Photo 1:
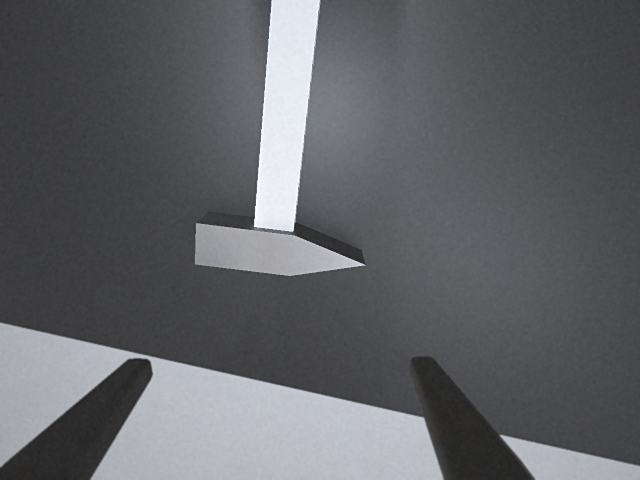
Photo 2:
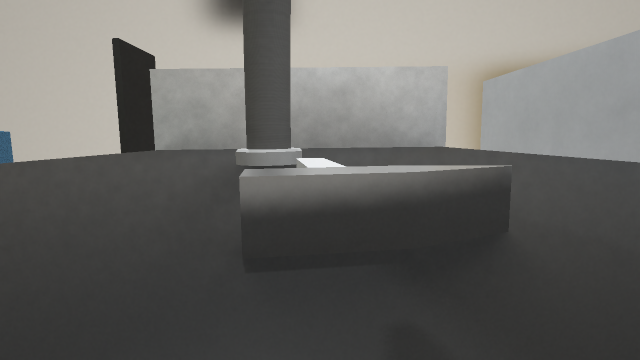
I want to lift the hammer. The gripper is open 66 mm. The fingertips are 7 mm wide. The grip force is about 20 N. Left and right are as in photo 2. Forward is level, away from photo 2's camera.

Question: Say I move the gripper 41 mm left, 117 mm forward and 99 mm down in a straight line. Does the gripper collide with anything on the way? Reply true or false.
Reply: false
